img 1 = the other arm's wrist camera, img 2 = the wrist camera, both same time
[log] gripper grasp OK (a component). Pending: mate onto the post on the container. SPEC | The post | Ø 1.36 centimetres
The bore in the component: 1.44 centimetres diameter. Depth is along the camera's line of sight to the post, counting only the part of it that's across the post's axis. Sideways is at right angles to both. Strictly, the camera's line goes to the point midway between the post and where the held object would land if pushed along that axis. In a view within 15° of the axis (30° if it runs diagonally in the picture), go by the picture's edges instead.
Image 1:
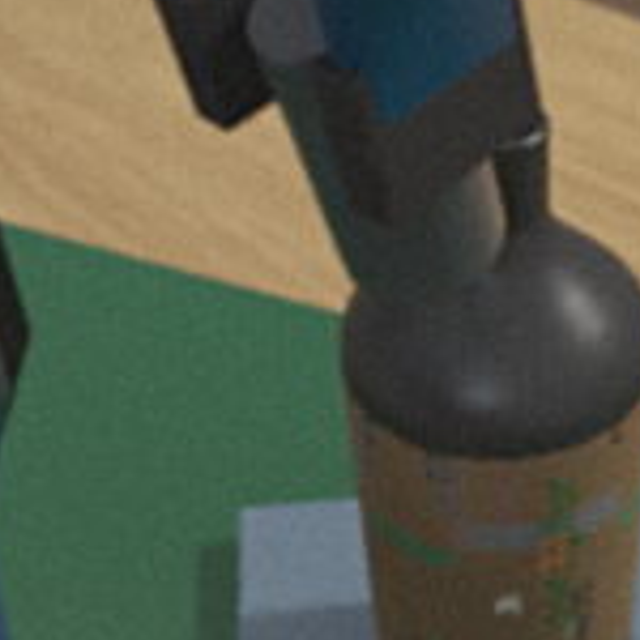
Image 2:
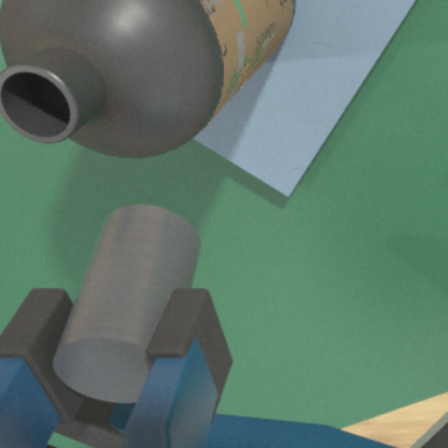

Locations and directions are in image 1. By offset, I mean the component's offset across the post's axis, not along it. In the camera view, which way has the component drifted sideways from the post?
To the left
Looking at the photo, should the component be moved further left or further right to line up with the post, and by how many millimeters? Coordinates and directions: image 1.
Further right, 8.3 mm
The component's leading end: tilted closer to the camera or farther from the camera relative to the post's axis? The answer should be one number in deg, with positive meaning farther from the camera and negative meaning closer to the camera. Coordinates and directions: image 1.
14
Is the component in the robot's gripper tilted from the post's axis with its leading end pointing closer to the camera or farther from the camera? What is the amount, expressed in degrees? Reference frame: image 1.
14° farther
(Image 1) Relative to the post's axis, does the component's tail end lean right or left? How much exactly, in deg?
9° left
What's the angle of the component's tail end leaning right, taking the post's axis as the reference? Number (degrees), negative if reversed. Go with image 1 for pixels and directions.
-9
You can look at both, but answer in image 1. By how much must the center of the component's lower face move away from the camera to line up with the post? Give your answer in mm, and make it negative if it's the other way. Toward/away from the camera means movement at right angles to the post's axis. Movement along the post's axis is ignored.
26.9
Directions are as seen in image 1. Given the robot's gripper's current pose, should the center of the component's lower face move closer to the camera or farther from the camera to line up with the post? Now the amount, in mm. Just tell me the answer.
26.9 mm farther
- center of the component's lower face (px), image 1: (421, 237)
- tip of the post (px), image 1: (492, 119)
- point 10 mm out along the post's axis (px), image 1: (490, 44)
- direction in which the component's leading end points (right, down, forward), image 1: [0.20, 0.63, 0.75]
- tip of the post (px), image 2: (35, 105)
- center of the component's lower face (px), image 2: (152, 238)
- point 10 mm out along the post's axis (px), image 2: (4, 124)
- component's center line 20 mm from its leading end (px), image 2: (128, 320)
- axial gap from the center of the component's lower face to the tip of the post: 2.5 mm
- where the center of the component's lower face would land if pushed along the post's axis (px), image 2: (157, 232)
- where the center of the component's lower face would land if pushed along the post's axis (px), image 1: (422, 257)
